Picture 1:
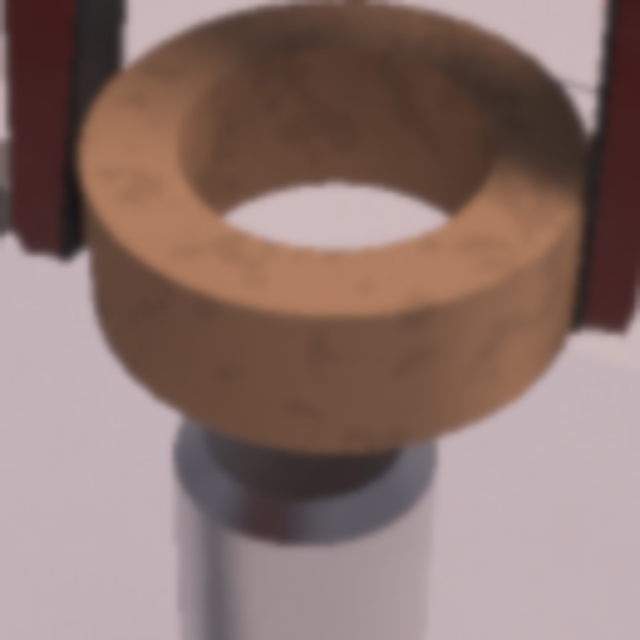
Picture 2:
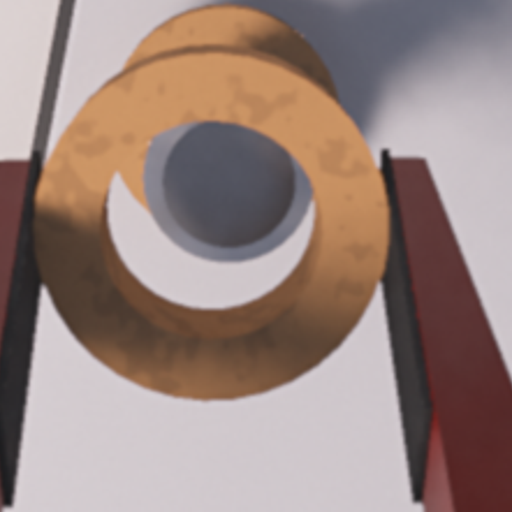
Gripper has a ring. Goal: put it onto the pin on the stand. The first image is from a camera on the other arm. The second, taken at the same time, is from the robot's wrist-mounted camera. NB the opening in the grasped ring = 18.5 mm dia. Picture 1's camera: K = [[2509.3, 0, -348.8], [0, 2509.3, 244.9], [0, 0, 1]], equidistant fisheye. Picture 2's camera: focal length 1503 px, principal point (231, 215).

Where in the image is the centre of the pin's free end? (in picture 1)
(305, 427)

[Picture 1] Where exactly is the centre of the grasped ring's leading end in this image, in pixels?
(335, 282)

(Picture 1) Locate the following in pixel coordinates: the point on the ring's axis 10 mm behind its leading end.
(336, 149)

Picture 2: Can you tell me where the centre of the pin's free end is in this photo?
(229, 182)

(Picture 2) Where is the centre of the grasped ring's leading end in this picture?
(211, 208)

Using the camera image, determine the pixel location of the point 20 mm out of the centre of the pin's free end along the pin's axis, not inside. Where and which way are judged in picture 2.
(232, 221)

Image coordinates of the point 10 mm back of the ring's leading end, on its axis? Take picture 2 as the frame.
(211, 230)

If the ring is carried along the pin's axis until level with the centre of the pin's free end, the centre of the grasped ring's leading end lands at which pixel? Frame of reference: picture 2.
(211, 185)

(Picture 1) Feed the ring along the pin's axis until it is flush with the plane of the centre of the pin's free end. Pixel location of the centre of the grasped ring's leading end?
(334, 427)

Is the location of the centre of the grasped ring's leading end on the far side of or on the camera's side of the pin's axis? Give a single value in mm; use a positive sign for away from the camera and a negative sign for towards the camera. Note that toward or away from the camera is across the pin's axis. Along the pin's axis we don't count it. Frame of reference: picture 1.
0
